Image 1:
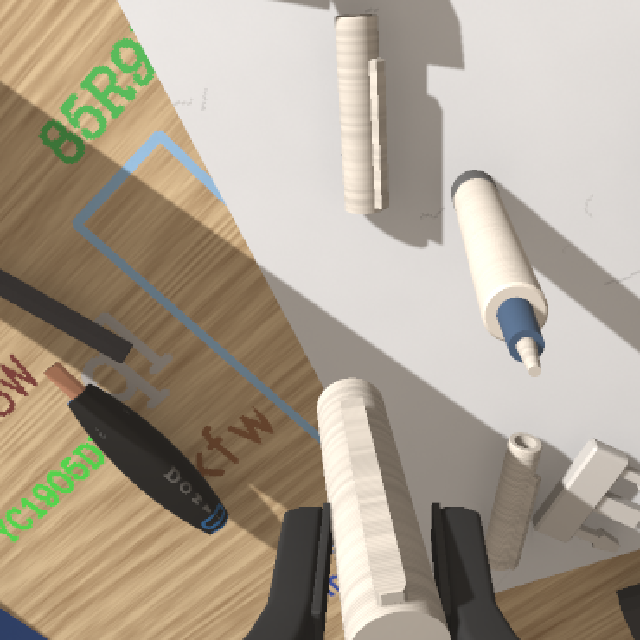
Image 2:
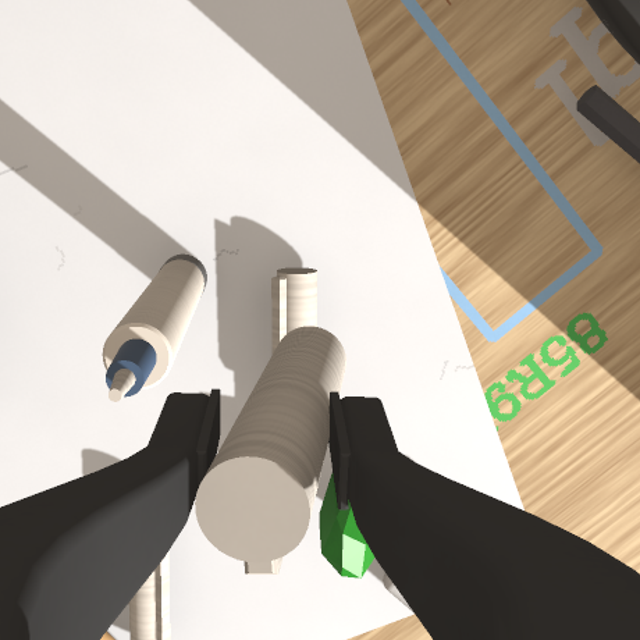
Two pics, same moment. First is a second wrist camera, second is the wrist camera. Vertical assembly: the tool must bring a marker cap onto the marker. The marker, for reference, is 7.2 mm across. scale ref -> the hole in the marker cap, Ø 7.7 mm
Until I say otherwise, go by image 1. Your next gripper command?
Swing the marker cap's tail end 9.0° left, pivoting on its leading end. Shift the marker cap 31.5 mm right and 2.6 mm closer to the camera. Then guide it straight on.
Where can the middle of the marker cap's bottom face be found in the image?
[350, 407]
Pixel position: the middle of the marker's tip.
[535, 371]
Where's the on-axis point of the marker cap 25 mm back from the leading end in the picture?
[368, 496]
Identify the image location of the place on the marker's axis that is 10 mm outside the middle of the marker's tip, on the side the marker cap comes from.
[545, 402]
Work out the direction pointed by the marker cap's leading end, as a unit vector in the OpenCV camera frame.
[-0.14, -0.41, 0.90]
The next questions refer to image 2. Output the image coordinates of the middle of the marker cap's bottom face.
[310, 360]
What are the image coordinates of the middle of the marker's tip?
[115, 395]
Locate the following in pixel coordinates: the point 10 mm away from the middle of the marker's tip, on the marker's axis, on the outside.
[102, 416]
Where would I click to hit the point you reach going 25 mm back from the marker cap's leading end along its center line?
[289, 414]
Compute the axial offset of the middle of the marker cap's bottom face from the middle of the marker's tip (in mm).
0.9
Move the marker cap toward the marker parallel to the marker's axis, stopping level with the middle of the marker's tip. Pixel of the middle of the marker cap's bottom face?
[310, 359]
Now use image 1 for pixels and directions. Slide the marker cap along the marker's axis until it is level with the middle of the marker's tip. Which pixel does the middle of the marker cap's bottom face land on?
[350, 404]
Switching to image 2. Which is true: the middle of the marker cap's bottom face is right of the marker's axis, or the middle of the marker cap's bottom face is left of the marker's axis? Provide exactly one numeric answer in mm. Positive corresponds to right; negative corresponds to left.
28.8
